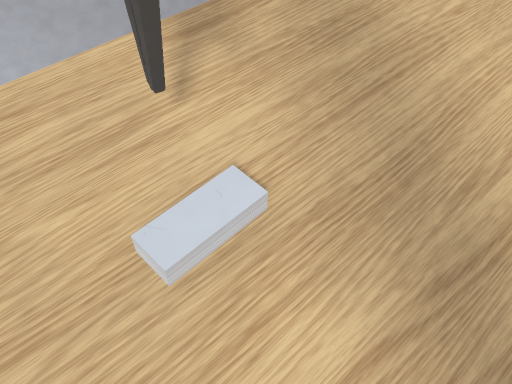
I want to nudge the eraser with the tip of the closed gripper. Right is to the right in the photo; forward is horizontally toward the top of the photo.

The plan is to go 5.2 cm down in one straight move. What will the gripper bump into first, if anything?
The table
